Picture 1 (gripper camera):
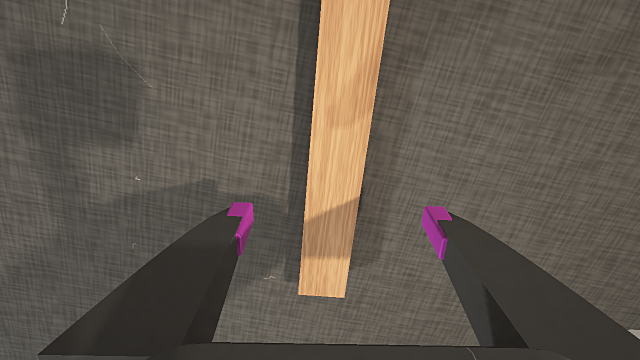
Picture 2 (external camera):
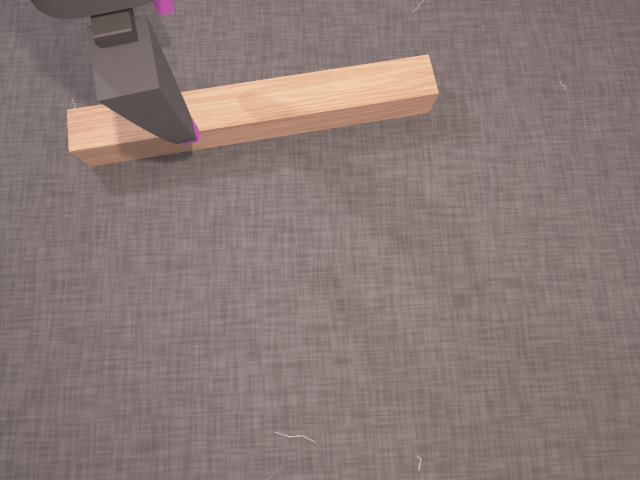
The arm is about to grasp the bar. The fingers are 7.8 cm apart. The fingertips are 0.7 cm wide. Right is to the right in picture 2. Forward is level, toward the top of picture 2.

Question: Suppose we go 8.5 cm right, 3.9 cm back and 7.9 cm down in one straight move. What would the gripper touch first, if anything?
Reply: The bar
